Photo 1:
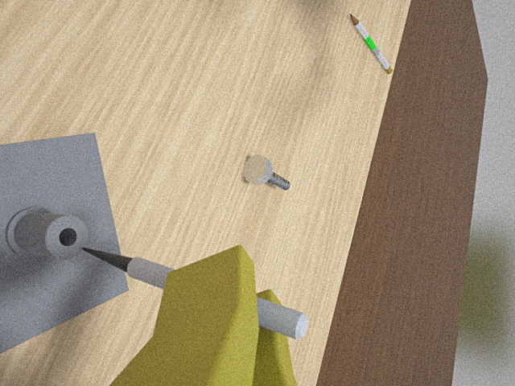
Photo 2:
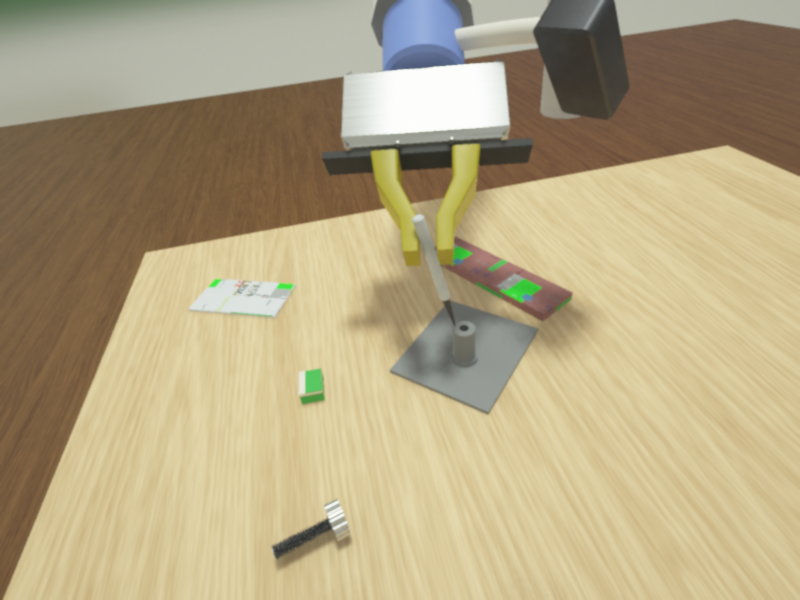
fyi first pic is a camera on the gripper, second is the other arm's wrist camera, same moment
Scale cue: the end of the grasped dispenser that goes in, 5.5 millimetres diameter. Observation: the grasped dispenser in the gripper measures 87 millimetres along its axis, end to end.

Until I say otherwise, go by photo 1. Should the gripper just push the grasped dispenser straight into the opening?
Not yet. Tilt the grasped dispenser's tail end 7 degrees toward the top of the picture and 11 degrees nearer to the camera, pivoting on its tip. Move the grasped dispenser 3 mm toward the top of the picture and 5 mm nearer to the camera. Then push it straight in.
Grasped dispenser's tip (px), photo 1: [83, 248]
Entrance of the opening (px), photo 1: [68, 237]
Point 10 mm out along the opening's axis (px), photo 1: [82, 239]
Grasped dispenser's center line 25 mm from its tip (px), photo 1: [133, 266]
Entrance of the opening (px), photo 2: [464, 328]
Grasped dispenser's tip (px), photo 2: [454, 325]
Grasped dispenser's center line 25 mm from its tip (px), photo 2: [445, 298]
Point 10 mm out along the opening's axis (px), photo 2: [464, 317]
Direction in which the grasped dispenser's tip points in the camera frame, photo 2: [0.31, 0.76, 0.57]
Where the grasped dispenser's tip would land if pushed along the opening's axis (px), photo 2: [455, 328]
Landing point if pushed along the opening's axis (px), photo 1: [79, 248]
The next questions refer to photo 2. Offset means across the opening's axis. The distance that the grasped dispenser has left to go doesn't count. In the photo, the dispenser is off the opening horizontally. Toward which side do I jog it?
The right side
